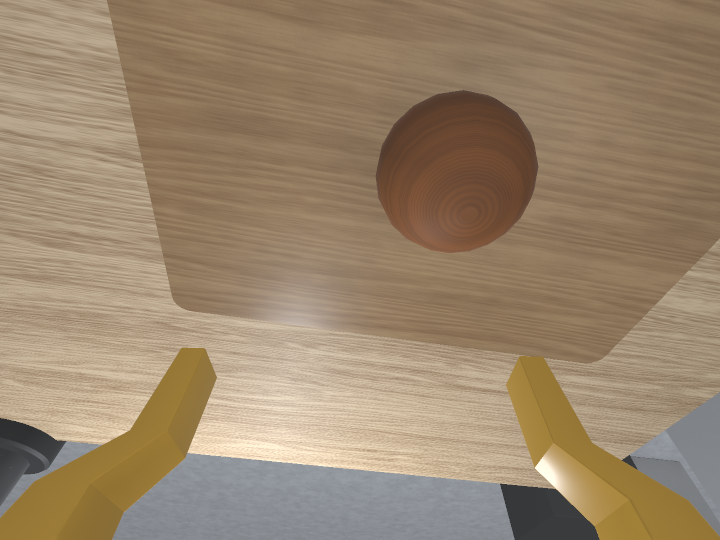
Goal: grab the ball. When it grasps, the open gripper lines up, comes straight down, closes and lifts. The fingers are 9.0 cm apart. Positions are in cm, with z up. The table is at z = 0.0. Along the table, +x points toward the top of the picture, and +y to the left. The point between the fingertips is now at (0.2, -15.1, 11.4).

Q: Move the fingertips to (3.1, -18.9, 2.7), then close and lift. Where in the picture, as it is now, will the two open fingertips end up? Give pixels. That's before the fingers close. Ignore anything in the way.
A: (349, 160) and (554, 164)

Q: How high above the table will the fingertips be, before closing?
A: 2.7 cm

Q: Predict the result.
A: It's held firmly, and lifts cleanly.

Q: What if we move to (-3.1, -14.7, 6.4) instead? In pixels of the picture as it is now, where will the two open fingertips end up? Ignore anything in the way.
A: (258, 318) and (450, 322)

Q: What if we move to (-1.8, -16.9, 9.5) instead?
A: (288, 355) and (528, 361)

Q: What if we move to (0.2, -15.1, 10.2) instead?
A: (224, 332) and (500, 339)

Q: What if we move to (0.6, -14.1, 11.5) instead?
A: (172, 355) and (479, 363)

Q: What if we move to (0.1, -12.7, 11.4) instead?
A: (133, 364) and (430, 372)

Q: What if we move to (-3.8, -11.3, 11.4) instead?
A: (138, 428) and (379, 435)

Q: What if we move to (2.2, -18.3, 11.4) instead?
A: (310, 318) and (654, 327)
